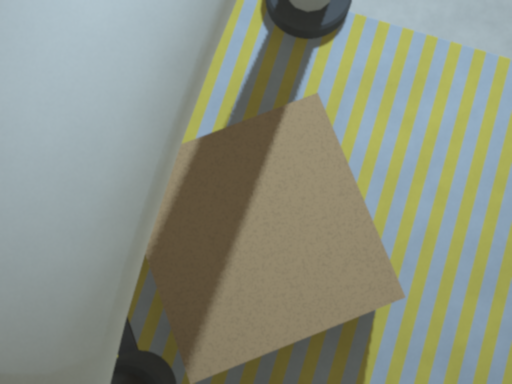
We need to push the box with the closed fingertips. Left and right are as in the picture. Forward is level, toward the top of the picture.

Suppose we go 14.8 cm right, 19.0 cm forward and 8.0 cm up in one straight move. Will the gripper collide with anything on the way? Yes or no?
Yes
